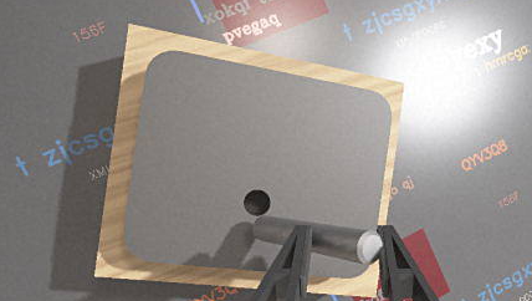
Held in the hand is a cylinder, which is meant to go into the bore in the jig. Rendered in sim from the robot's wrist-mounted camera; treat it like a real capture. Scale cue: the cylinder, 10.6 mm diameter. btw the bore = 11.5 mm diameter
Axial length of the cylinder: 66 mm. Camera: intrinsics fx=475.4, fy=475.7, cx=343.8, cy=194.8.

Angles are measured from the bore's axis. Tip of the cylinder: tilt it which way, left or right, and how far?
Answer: 24° to the right
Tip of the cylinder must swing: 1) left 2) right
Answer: 2
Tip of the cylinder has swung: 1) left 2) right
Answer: 1
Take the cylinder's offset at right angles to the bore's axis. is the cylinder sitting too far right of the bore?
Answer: yes
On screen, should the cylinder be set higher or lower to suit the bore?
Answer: higher
